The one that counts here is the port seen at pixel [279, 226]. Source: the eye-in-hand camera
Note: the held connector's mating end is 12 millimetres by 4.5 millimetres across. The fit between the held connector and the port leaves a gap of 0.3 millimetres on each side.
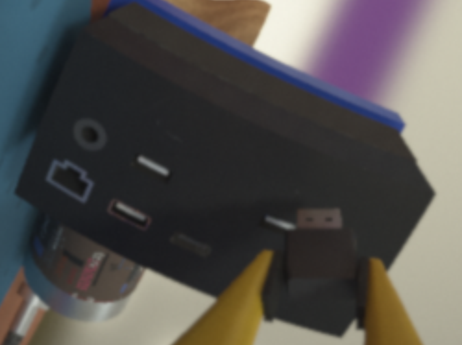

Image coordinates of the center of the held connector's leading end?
(318, 214)

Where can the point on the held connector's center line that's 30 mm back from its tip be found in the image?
(322, 281)

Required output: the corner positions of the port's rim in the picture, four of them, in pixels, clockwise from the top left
(263, 213), (301, 228), (294, 239), (257, 225)

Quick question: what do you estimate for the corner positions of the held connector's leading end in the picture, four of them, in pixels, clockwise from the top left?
(297, 208), (339, 208), (339, 220), (297, 220)

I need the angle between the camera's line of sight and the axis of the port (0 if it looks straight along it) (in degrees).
31 degrees

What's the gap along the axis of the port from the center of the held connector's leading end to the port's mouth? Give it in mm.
12 mm

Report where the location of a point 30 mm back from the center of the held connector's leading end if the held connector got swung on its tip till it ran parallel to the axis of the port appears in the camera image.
(328, 271)

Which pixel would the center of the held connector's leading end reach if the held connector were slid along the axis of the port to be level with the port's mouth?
(315, 196)

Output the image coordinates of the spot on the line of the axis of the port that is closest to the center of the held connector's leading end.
(279, 246)

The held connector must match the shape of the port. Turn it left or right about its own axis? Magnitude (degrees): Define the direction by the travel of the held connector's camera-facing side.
Right, 27 degrees

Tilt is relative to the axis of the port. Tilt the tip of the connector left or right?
Left

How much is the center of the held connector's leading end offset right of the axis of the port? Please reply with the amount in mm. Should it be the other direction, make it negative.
+12

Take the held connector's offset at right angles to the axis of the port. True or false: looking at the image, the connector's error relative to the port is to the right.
True

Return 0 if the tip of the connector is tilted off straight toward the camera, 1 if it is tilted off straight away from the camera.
0

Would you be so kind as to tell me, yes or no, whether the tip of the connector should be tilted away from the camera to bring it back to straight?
Yes

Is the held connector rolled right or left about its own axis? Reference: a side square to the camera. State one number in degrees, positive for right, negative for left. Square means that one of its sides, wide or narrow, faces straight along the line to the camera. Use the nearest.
+1

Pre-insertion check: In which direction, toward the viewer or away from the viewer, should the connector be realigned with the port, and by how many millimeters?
Away from the viewer, 11 mm

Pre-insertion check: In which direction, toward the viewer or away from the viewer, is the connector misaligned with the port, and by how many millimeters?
Toward the viewer, 11 mm
